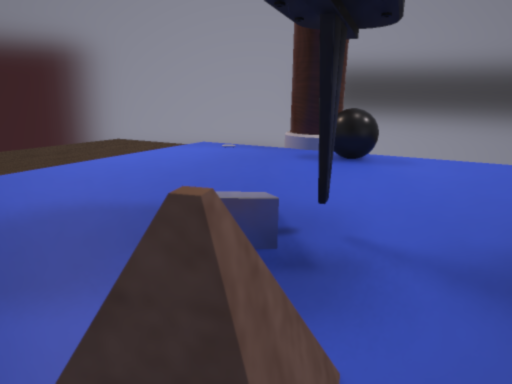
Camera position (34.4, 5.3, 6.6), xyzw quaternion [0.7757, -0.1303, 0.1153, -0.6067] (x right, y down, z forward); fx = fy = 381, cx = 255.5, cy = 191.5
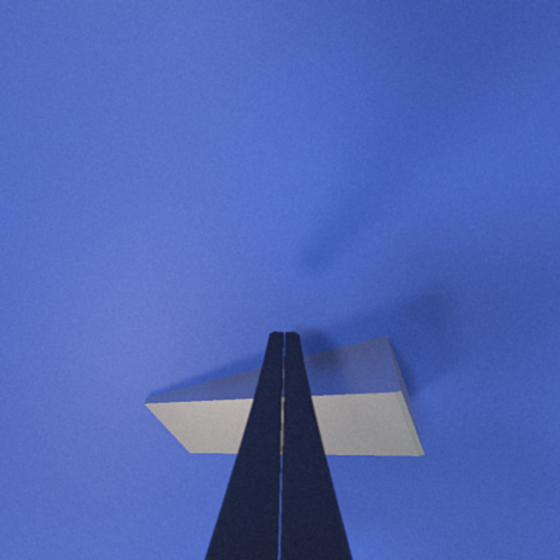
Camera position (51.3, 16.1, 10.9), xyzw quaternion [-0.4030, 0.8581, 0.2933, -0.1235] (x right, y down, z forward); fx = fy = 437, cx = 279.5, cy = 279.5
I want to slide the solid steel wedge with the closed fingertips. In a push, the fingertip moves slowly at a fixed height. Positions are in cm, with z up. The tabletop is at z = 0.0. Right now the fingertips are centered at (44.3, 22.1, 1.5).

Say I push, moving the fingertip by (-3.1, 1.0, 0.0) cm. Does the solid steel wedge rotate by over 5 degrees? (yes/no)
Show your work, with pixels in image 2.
The push goes from (284, 335) to (319, 400).
In image 2, it goes mostly down.
The center of mass is at (307, 408). Projected to the push's height, it's at (307, 424).
The push's line passes right of the center of mass.
Pushing down, right of the center of mass, turns it clockwise.
Answer: yes
